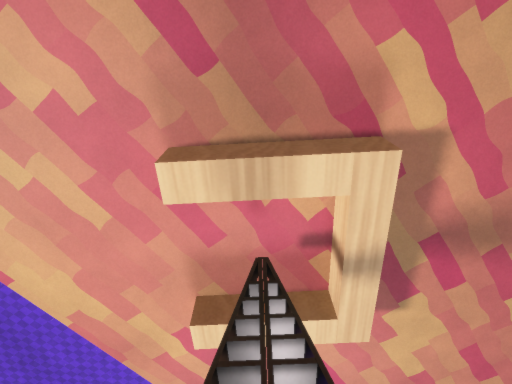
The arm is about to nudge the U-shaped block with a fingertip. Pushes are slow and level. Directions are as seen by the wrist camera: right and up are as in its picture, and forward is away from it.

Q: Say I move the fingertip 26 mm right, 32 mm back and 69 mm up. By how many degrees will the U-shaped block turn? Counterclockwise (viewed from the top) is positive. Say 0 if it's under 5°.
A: -9
